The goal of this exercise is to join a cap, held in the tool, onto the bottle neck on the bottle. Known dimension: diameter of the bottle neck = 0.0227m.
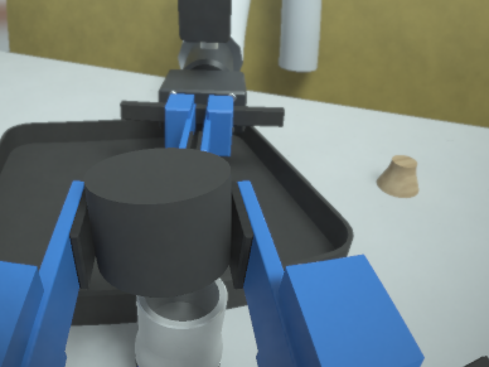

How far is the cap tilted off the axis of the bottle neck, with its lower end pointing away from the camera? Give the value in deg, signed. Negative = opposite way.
-7.9
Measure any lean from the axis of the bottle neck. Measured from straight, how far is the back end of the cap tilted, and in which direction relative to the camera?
7.9°, away from the camera
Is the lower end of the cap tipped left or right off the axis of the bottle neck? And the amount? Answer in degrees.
Right, 4.5°
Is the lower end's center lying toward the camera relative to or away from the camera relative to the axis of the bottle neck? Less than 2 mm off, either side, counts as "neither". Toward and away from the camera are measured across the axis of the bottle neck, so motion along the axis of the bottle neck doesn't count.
Toward
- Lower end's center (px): [164, 255]
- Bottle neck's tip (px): [182, 292]
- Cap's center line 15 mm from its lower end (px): [159, 196]
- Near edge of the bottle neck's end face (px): [181, 326]
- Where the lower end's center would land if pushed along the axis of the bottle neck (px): [163, 300]
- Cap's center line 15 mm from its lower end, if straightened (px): [164, 201]
